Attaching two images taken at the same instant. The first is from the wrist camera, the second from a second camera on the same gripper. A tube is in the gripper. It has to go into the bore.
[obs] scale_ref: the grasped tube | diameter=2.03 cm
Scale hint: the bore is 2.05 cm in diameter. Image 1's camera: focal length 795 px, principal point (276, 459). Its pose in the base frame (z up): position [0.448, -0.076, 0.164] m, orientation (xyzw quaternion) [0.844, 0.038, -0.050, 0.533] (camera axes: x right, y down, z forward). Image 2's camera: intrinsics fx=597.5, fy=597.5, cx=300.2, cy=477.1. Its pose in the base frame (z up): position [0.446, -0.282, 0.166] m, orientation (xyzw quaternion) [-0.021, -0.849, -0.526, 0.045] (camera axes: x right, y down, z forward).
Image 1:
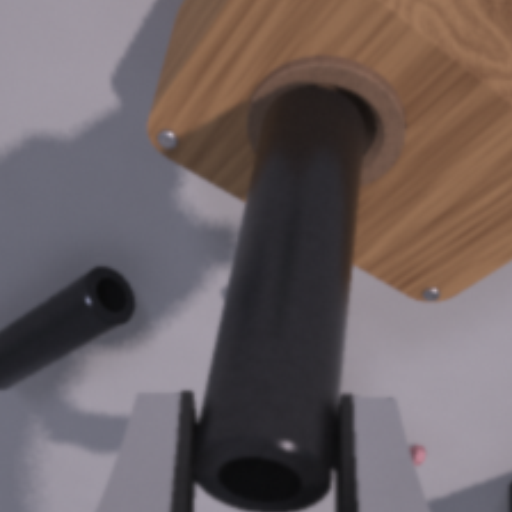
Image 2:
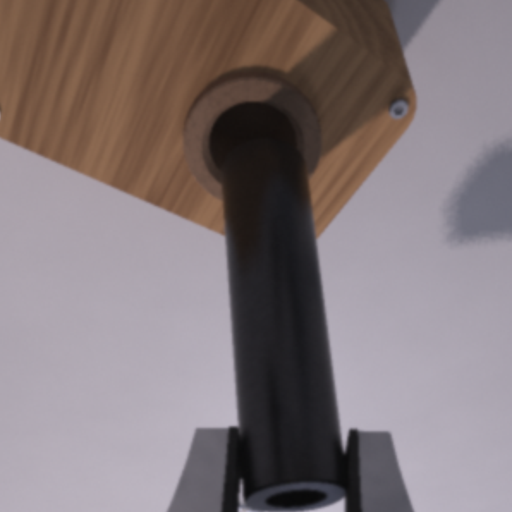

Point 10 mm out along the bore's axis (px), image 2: (256, 179)
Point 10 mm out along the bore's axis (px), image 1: (319, 171)
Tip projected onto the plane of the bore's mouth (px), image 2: (263, 163)
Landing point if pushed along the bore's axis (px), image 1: (315, 119)
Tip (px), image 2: (264, 175)
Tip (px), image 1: (313, 134)
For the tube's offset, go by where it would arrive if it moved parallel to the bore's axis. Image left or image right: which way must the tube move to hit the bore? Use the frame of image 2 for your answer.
Image left
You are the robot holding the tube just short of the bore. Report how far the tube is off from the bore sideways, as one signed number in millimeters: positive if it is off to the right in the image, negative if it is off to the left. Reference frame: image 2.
+1.9 mm
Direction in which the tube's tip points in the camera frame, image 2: [-0.10, -0.94, 0.32]
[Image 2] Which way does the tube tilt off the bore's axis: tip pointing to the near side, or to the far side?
Near side
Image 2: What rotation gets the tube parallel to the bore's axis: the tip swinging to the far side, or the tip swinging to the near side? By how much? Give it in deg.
Far side, 8°
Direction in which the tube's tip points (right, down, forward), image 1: [0.12, -0.83, 0.54]
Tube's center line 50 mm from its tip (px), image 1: (283, 325)
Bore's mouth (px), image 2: (253, 150)
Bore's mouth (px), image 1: (325, 134)
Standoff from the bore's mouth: 0.42 cm
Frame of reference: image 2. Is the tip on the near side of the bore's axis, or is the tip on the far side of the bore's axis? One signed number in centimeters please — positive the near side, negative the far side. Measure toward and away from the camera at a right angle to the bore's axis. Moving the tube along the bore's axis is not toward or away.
-0.36
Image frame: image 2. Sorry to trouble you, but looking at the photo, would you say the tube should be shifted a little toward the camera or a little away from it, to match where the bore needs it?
toward
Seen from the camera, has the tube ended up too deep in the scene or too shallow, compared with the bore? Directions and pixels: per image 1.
Too shallow
